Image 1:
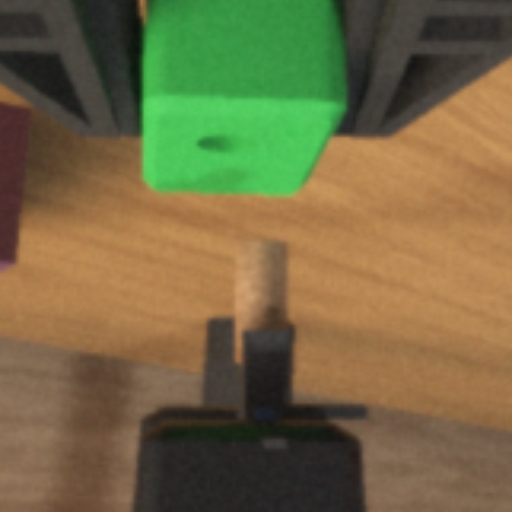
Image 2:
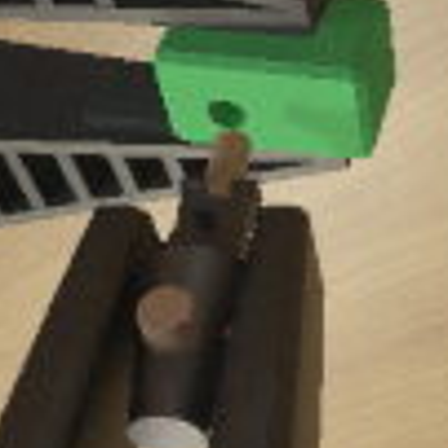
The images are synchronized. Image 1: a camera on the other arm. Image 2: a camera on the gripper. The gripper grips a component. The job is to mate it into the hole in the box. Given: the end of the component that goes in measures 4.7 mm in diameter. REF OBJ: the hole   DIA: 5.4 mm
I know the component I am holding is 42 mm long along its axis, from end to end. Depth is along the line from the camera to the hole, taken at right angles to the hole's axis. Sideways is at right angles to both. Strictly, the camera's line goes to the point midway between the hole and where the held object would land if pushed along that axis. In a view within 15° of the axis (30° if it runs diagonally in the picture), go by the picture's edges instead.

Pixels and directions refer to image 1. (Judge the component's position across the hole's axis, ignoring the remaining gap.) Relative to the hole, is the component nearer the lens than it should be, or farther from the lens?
Farther

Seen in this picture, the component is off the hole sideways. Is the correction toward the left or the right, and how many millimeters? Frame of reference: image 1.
Toward the left, 3.2 mm

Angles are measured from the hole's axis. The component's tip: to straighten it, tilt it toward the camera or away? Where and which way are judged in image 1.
Away, by 8°.

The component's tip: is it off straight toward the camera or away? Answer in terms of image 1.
Toward, by 8°.

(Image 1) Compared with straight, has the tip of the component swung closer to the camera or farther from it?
closer
